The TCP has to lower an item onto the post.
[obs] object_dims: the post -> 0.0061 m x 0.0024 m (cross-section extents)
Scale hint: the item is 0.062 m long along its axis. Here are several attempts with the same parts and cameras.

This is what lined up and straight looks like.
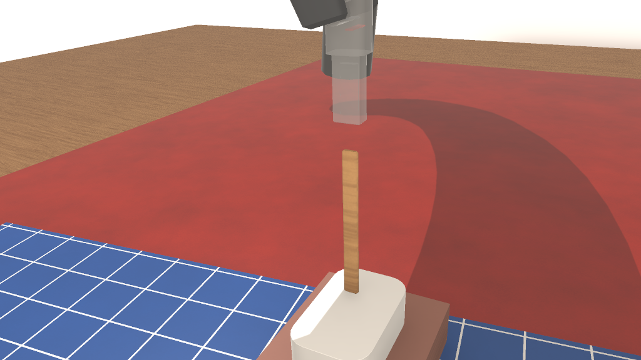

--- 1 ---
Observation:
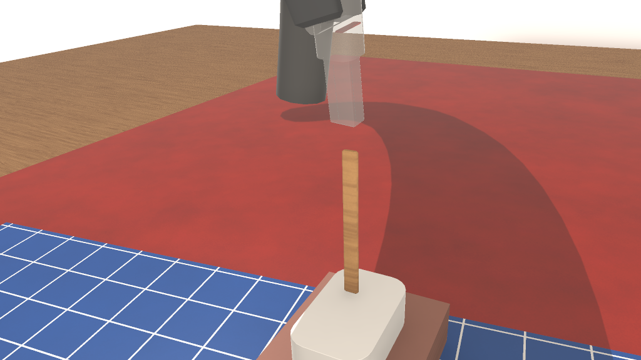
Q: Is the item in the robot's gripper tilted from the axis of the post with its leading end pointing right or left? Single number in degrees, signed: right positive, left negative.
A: 4
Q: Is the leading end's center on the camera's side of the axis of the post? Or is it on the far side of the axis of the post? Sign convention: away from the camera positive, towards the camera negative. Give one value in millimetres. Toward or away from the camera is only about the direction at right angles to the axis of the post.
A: -2
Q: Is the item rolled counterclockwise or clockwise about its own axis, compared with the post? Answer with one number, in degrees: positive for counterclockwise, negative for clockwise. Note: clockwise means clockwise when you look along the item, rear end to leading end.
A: -11
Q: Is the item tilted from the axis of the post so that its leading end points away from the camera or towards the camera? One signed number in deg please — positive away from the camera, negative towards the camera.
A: 8
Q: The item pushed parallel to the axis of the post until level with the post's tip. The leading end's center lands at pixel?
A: [347, 152]
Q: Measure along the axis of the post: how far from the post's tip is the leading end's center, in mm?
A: 12 mm

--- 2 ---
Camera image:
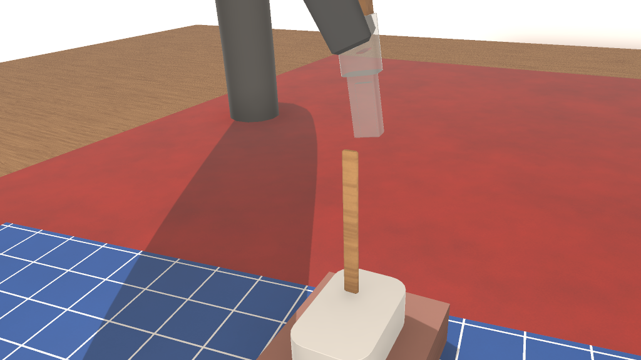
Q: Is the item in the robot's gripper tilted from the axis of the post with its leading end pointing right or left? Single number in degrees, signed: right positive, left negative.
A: 7
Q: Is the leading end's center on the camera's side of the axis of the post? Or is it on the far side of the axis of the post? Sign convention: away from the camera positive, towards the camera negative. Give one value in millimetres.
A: 14
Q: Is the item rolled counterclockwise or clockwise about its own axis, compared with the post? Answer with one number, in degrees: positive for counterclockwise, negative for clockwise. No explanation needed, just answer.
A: 6
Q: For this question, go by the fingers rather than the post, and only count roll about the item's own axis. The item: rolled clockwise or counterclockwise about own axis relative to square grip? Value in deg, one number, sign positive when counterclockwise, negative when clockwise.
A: -12
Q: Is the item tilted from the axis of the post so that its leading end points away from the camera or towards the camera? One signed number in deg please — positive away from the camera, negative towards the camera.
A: -4
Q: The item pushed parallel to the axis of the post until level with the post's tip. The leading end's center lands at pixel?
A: [369, 137]
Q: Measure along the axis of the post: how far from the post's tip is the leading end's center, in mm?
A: 1 mm
